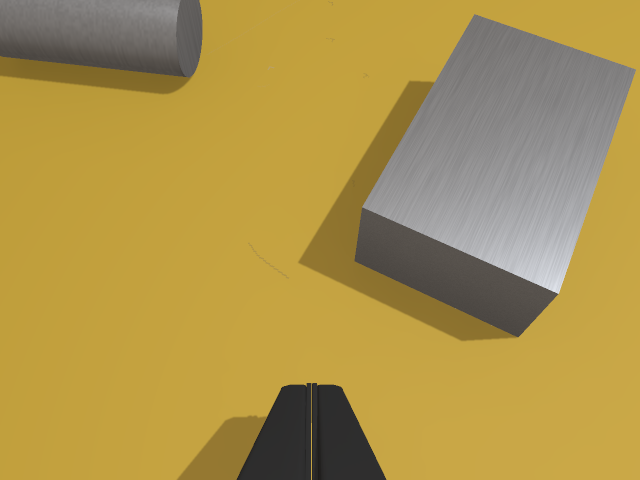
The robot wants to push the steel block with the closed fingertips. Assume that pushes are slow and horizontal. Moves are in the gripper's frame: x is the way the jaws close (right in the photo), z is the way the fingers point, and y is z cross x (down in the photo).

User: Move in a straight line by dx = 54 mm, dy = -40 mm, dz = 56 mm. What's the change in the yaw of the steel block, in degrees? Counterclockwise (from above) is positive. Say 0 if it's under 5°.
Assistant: 0
